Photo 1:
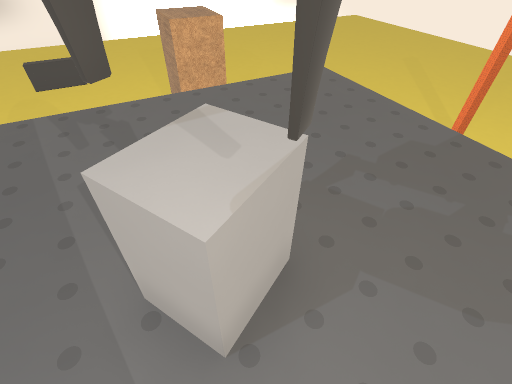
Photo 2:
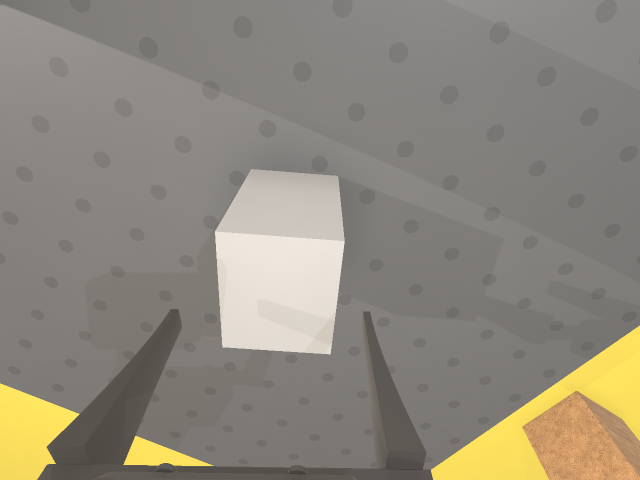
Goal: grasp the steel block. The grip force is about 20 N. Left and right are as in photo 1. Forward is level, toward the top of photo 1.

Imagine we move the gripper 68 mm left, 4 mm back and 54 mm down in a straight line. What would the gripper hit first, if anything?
The steel block
